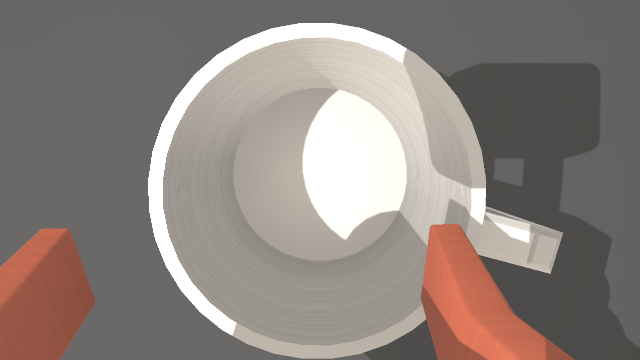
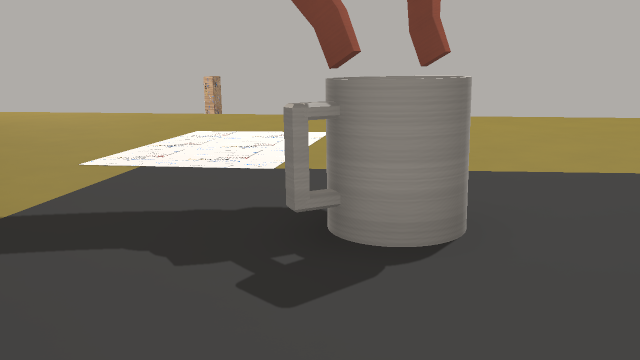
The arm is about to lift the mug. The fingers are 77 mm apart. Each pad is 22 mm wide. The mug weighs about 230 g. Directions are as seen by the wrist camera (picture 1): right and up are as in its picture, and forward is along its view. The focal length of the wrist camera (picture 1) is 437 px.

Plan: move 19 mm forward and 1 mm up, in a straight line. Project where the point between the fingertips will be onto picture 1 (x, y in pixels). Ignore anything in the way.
(265, 247)

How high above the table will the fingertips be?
80 mm

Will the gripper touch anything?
Yes
